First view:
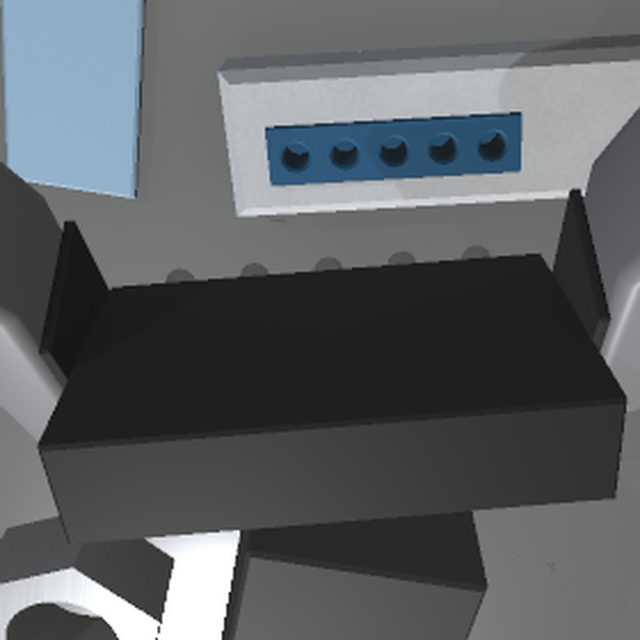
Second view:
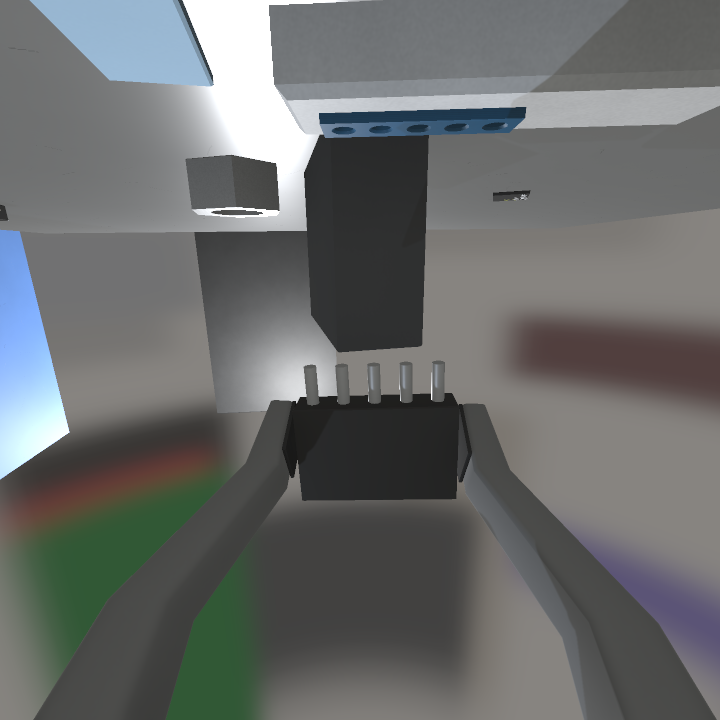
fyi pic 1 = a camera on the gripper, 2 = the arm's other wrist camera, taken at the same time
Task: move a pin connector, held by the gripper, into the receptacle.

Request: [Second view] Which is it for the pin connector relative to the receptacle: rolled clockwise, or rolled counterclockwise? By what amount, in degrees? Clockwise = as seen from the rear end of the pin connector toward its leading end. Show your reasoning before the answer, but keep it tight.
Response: Across its leading end, its midline runs from (304, 366) to (444, 362)
Matched to the receptacle, that would run from (303, 367) to (444, 362)
So it's rolled about 1° counterclockwise
So: Counterclockwise, 1°
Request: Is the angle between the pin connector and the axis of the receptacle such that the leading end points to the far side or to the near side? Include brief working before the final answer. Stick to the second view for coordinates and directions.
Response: If it were straight, the pin connector would be seen about 106° from end-on
It's seen about 108° from end-on
Its rear end leans 108 - 106 = 2° to the far side, so its leading end points to the near side
So: Near side
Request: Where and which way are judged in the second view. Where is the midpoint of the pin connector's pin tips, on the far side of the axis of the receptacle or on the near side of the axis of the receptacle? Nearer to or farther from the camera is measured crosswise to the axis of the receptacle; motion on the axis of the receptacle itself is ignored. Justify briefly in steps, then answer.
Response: The second view: leading end at (373, 364), receptacle at (418, 128)
The first view: leading end at (328, 270), receptacle at (394, 151)
Let g be the gap along the axis, d the offset away from the second view's camera, and s the offset to the right in the second view
s ≈ -9.8 mm
In the second view it looks 49.4 mm out along the axis: 0.96 g + 0.28 d + 0.01 s = 49.4
In the first view it looks 10.7 mm out along the axis: 0.26 g + 0.96 d + 0.11 s = 10.7
Solving: g = 52.1 mm, d = -1.8 mm
So: Near side
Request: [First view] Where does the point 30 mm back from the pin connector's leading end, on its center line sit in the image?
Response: (336, 424)
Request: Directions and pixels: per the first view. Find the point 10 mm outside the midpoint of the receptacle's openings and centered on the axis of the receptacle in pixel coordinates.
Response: (398, 168)
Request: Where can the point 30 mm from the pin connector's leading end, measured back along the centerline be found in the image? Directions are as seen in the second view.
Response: (377, 469)
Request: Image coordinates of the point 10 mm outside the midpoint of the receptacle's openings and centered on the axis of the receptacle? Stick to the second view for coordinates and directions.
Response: (417, 180)
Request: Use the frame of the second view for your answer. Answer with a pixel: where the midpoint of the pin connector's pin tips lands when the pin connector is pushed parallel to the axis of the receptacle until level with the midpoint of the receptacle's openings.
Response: (372, 128)
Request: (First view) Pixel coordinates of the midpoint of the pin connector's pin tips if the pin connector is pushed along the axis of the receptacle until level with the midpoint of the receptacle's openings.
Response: (333, 147)
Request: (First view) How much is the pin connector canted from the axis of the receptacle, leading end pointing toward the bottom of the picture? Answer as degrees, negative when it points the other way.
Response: -1
